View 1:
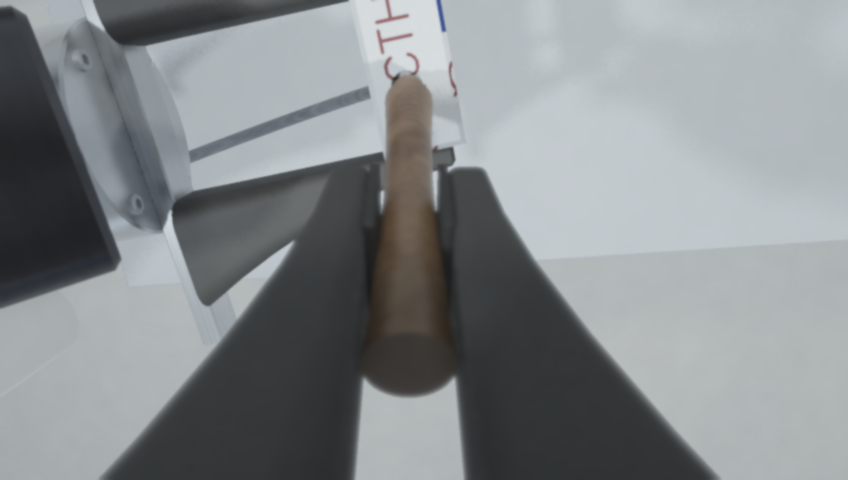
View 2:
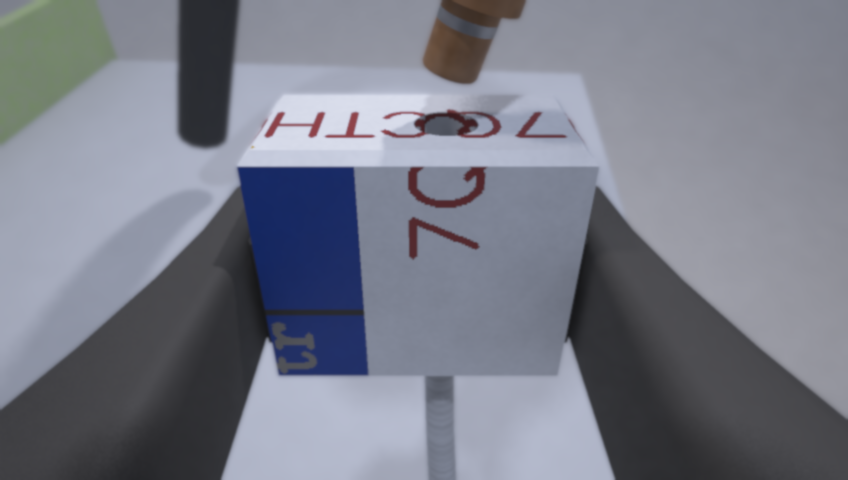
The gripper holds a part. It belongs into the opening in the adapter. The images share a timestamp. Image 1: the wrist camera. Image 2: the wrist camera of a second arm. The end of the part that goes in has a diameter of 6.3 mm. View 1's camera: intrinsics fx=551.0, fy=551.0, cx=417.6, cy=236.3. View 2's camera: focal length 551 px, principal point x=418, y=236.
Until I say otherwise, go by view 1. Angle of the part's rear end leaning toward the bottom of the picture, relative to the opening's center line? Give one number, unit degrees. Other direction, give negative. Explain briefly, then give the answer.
Tip at x=408, y=88
50 mm back along its center line: x=408, y=220
If it were straight, that would be at x=409, y=105
The difference has a component of 118.1 px toward the bottom of the picture
At about 7.55 px/mm, that's 118.1 / 7.55 = 15.6 mm
Its rear end leans asin(15.6 / 50) = 18° that way, so its tip points toward the top of the picture
So: 18

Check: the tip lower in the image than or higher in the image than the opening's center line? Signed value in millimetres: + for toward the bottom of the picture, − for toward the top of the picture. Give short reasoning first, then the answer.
Tip at x=408, y=88, opening at x=407, y=87
Gap along the axis ≈ 5.7 mm
Pushed straight in, it lands at x=408, y=87
Its miss has a component of 0.5 px toward the bottom of the picture
Scale that way ≈ 4.67 px/mm
Offset = 0.5 / 4.67 = 0.1 mm
So: 0.1
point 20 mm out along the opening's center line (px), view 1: x=407, y=91
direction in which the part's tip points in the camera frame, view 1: [-0.01, -0.58, 0.81]
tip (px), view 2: x=449, y=71
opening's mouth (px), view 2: x=446, y=123
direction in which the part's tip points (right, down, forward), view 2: [-0.31, 0.76, 0.58]
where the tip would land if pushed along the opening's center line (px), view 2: x=447, y=121

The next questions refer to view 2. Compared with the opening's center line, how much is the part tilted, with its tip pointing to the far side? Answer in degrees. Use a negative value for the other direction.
3
